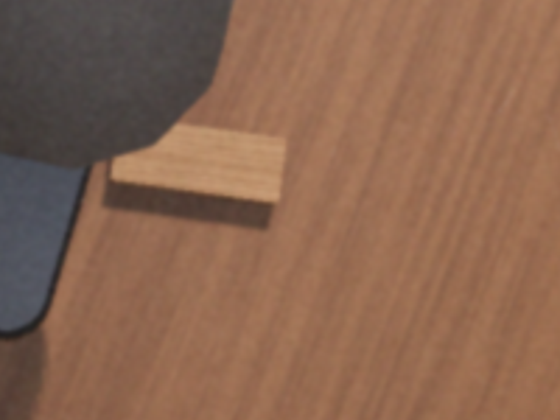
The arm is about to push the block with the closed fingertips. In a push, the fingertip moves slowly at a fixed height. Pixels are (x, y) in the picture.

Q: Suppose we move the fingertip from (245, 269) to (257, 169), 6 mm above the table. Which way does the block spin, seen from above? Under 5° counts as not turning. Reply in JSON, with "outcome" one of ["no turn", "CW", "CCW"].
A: {"outcome": "CCW"}
